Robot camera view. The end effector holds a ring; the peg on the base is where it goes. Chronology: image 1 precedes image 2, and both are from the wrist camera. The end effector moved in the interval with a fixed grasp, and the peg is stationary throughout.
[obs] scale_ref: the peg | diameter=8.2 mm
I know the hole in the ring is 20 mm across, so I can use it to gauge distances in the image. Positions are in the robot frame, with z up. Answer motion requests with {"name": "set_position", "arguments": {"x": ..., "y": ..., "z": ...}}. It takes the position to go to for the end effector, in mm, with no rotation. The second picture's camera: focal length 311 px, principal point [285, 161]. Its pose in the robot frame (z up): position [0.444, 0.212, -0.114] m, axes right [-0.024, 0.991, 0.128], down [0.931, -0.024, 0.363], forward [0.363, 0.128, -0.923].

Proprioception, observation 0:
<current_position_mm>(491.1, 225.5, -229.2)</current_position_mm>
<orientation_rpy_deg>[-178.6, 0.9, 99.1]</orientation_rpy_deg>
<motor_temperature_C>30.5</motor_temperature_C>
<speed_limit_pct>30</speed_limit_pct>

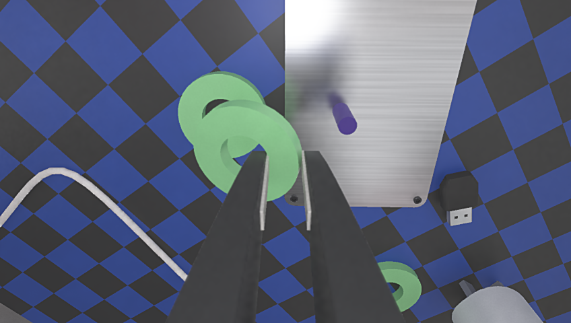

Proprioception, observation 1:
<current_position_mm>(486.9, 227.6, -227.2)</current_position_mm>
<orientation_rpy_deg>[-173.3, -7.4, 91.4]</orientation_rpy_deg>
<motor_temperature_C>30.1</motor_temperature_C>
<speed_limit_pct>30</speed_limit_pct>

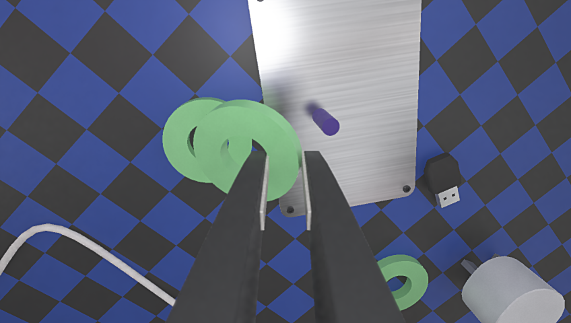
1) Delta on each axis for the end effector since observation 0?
(-4.2, 2.1, 2.0)

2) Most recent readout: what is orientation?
[-173.3, -7.4, 91.4]
